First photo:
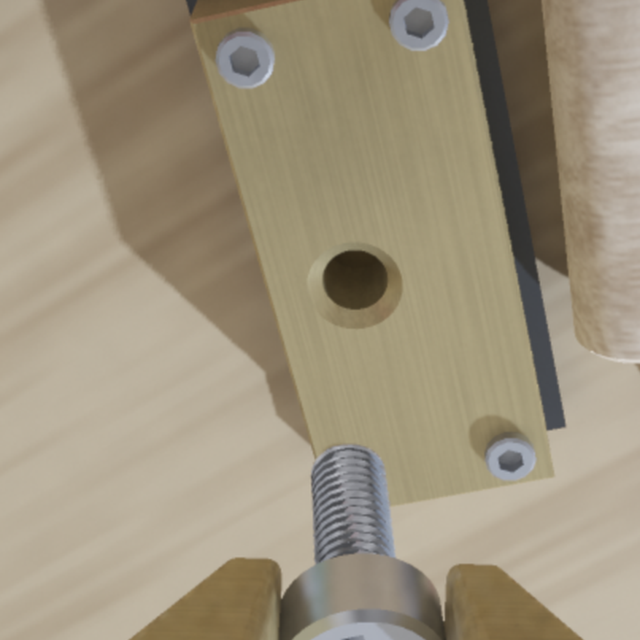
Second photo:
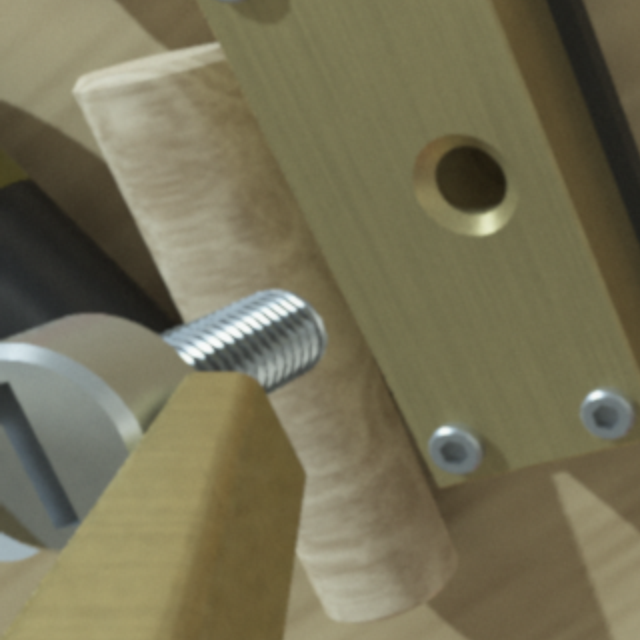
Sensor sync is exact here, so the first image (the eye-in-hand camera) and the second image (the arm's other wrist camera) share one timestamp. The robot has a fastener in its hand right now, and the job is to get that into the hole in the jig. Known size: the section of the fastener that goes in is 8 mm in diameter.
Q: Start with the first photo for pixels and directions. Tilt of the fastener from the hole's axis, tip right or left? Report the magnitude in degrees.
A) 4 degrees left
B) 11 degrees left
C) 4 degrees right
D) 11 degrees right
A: A
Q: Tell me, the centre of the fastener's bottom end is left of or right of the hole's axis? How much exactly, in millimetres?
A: 0 mm
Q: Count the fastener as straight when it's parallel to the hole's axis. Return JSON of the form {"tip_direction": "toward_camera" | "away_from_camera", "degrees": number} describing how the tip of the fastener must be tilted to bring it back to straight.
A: {"tip_direction": "away_from_camera", "degrees": 6}
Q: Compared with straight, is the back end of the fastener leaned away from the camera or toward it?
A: Away from the camera
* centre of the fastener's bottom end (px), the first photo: (347, 471)
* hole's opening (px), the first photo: (354, 286)
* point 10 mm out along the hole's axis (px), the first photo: (353, 321)
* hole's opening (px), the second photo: (465, 185)
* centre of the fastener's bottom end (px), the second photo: (285, 331)
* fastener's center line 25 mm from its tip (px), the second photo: (78, 434)
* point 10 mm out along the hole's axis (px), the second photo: (434, 210)
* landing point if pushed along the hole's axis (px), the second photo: (465, 186)
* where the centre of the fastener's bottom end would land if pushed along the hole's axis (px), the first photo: (355, 285)
